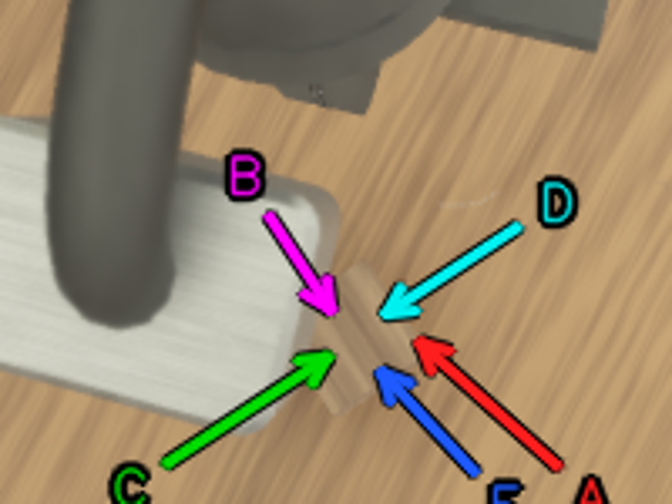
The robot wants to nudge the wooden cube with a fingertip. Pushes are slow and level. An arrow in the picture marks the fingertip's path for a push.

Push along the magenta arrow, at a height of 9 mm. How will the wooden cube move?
It slides along with almost no turn.
